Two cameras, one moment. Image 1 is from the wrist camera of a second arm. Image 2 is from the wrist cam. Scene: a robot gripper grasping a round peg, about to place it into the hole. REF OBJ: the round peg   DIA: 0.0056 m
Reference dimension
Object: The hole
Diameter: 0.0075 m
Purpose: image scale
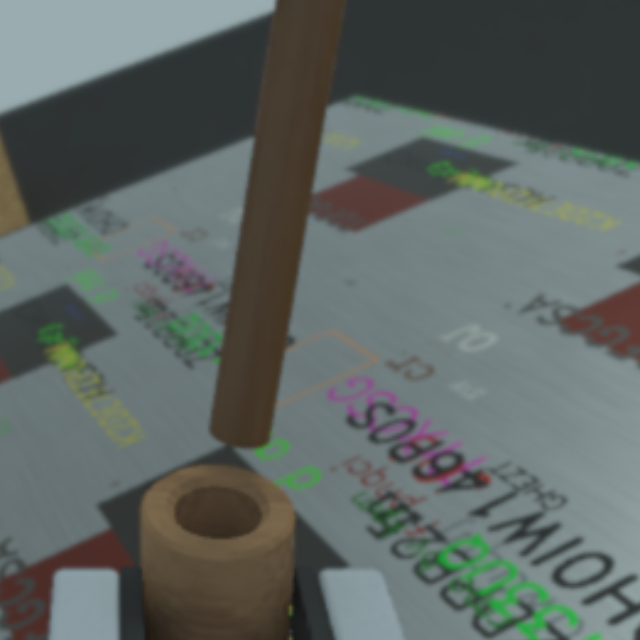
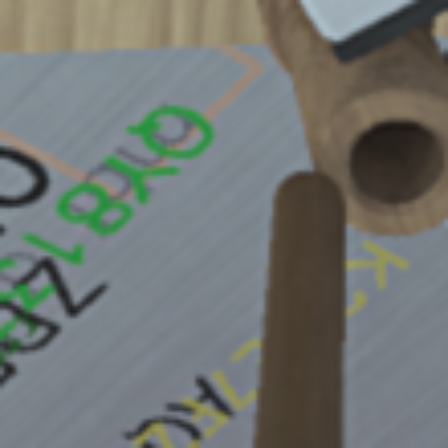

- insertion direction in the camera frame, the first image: [0.01, 0.94, 0.35]
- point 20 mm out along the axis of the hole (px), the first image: [222, 292]
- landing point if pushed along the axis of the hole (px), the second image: [305, 186]
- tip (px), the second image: [309, 203]
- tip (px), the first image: [239, 433]
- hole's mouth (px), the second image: [397, 166]
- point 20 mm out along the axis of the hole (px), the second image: [443, 306]
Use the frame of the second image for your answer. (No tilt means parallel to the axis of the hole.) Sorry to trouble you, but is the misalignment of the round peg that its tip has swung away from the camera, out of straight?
Yes
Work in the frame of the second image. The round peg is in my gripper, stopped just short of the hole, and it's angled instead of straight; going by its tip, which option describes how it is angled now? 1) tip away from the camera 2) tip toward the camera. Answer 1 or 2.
1
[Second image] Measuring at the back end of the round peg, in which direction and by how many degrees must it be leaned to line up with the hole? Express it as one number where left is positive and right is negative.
-6.3°
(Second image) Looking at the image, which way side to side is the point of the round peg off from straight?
Right
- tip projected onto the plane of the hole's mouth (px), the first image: [238, 458]
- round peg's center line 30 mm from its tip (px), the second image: [300, 410]
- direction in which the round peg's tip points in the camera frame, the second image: [0.12, -0.24, 0.96]
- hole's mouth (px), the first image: [217, 506]
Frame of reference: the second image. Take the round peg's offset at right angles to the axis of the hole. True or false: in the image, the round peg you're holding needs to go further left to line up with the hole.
False
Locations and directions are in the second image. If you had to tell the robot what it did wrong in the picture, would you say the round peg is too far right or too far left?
I'd say it's too far left.
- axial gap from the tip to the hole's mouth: 3 mm
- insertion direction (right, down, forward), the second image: [-0.01, -0.31, 0.95]
